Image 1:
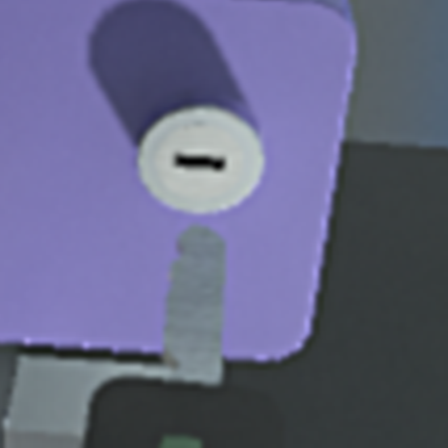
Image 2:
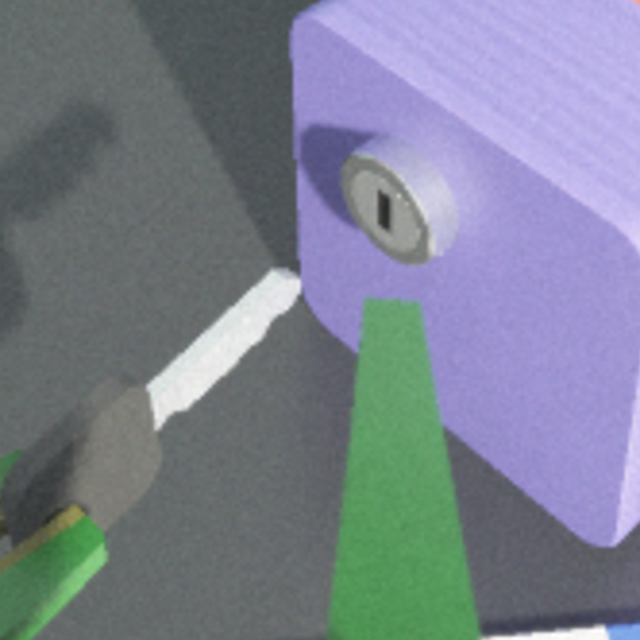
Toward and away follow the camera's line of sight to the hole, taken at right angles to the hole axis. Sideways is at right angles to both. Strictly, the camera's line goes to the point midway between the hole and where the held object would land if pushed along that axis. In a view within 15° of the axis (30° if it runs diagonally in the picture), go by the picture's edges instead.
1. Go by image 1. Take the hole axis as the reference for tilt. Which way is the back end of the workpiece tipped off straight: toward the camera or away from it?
The back end is tipped away from the camera.
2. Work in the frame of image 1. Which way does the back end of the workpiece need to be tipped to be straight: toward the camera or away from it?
The back end needs to be tipped toward the camera.
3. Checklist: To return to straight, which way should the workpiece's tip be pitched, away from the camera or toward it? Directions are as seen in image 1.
The tip should be pitched 5° away from the camera.
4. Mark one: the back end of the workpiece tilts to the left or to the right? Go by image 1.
left
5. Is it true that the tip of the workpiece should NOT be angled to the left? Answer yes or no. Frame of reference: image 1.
no
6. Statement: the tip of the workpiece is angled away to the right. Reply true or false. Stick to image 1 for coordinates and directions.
true
